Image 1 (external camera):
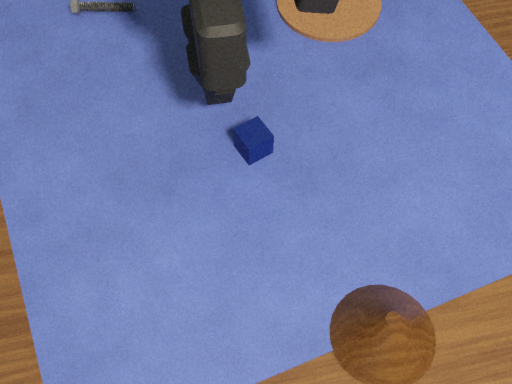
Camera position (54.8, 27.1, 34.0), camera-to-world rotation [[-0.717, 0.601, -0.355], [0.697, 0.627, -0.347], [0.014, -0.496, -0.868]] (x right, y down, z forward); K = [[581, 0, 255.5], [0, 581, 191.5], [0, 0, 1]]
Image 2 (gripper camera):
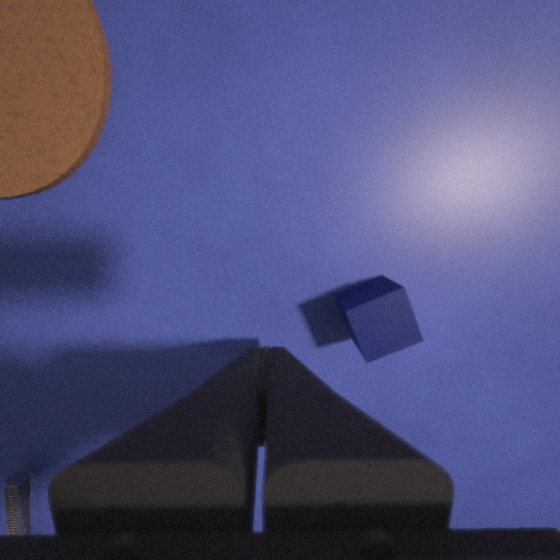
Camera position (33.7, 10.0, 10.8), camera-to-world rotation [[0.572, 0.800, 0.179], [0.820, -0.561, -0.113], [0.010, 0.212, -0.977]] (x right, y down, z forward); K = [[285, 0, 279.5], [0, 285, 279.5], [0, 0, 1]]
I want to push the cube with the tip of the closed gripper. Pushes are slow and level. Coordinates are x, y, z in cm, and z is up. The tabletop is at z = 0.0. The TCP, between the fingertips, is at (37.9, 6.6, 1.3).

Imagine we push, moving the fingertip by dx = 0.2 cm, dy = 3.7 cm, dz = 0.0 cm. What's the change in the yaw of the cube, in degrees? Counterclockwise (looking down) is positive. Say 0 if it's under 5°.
-24

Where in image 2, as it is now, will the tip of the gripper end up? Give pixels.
(354, 316)

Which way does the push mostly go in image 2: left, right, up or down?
right

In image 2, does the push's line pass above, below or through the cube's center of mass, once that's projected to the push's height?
Above it

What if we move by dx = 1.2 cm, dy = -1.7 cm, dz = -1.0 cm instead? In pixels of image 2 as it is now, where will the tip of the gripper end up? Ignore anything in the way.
(250, 399)

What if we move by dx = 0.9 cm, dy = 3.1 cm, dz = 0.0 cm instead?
(351, 341)

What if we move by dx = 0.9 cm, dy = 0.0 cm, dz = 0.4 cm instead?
(281, 391)
